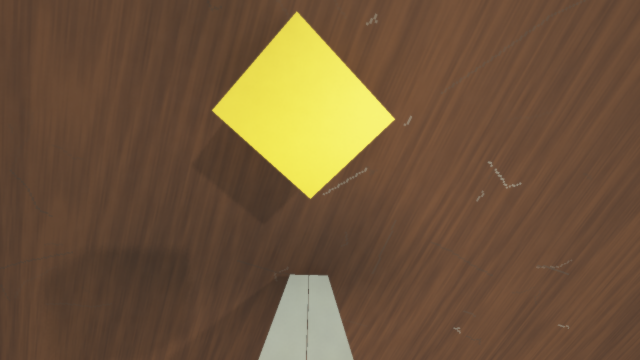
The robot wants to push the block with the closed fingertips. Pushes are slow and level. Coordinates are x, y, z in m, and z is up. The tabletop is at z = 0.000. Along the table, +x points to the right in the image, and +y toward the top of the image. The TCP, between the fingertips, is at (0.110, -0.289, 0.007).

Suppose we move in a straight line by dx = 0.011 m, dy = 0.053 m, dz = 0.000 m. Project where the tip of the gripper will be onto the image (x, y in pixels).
(343, 141)

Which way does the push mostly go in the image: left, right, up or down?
up

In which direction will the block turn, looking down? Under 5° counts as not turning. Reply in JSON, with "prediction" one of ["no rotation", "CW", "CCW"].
{"prediction": "CCW"}
